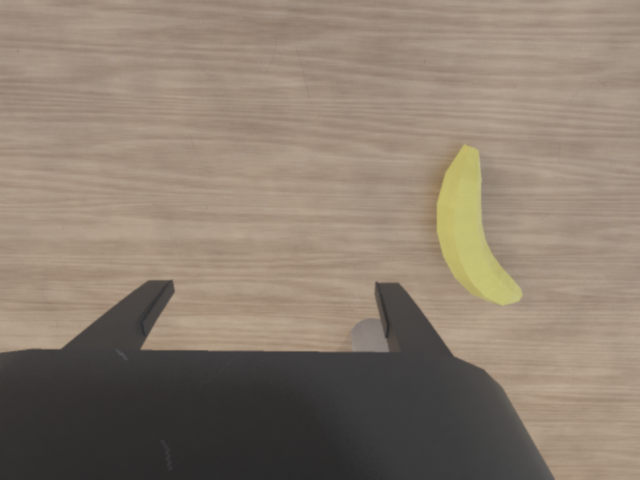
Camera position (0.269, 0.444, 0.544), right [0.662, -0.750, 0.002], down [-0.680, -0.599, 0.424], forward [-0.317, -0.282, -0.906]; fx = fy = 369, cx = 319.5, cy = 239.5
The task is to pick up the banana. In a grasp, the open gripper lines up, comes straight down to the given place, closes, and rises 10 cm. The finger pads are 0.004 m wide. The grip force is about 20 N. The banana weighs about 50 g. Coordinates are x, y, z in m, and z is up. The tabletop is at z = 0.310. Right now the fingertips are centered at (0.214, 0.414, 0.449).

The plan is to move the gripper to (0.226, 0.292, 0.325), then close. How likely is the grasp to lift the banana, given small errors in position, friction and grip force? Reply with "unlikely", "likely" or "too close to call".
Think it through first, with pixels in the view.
Open fingertips: (399, 279) and (487, 280)
Their height above the table: 0.015 m
Way in: a finger hits the banana at (493, 284).
Answer: unlikely

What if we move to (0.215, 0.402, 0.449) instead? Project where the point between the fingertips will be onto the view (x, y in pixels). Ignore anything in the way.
(307, 306)

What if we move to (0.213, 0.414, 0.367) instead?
(290, 201)
